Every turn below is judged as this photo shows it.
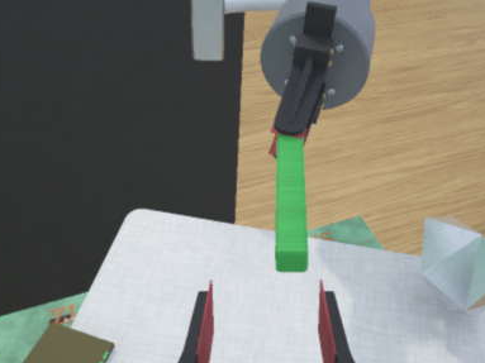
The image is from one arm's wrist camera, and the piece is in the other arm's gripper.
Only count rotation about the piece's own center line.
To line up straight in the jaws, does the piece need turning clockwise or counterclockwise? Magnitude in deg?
Clockwise, 6°

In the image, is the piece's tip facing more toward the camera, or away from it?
Toward

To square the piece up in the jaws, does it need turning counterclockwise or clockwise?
Clockwise
